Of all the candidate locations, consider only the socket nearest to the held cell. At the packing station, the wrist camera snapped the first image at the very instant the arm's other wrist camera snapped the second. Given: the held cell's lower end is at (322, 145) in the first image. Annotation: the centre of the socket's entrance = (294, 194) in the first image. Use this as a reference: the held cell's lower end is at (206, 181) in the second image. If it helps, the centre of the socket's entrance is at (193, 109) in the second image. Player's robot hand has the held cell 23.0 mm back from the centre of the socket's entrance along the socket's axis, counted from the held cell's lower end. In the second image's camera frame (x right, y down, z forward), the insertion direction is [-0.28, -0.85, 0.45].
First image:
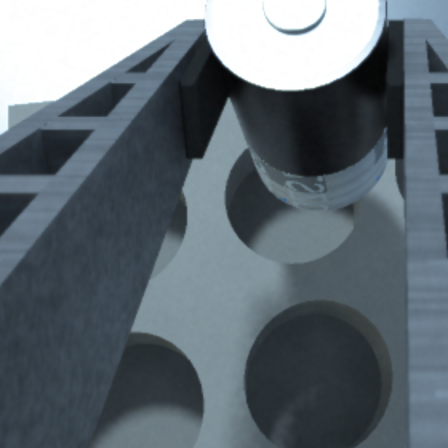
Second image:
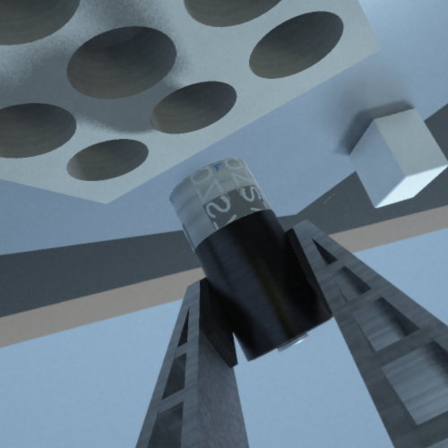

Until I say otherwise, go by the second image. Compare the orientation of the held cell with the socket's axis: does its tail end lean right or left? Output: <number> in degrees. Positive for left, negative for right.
-8.4
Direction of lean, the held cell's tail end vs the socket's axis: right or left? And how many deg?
right, 8.4°
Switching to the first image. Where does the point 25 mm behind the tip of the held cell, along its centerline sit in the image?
(310, 87)
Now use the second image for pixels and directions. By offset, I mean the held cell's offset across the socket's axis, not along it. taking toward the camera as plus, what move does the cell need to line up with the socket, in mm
+4.1 mm
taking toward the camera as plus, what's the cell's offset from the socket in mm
-4.1 mm
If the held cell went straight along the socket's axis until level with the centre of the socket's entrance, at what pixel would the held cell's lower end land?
(185, 119)
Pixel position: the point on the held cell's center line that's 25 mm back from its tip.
(246, 254)
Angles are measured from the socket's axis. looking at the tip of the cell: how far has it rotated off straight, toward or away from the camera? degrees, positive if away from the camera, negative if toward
-2.5°
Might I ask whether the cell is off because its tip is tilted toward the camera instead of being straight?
Yes
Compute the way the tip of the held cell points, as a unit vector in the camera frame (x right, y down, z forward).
[-0.43, -0.81, 0.41]
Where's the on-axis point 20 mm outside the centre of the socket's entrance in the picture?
(213, 163)
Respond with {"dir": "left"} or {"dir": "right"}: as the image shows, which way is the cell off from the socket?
{"dir": "left"}
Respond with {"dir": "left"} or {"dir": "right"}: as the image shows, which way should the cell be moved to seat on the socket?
{"dir": "right"}
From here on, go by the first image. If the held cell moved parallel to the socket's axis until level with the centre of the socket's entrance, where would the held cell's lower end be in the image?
(316, 180)
